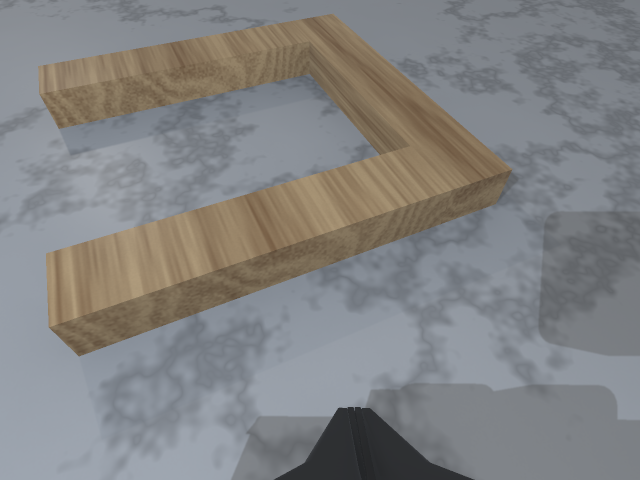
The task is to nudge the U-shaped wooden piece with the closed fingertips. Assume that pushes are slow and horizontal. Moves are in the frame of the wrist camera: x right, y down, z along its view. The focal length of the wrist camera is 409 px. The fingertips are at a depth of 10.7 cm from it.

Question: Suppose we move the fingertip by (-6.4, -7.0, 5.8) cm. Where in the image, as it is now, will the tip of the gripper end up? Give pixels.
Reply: (184, 186)

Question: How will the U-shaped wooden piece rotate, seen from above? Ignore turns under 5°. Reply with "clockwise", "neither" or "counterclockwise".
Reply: clockwise

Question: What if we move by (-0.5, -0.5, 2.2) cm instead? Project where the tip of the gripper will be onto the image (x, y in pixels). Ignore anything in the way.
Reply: (331, 379)
